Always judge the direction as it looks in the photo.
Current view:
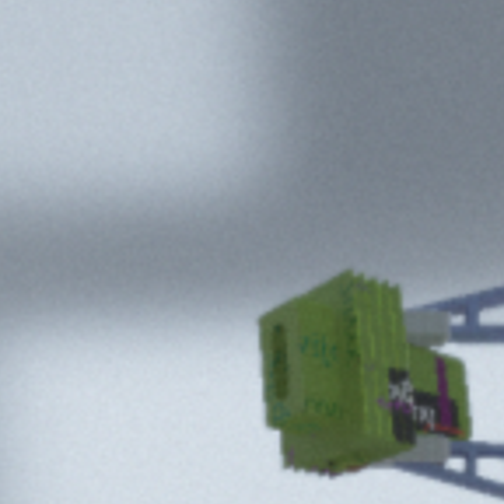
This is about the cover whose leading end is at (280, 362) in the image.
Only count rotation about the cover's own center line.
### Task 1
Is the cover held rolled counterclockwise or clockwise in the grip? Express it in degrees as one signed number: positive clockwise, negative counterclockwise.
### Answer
-9
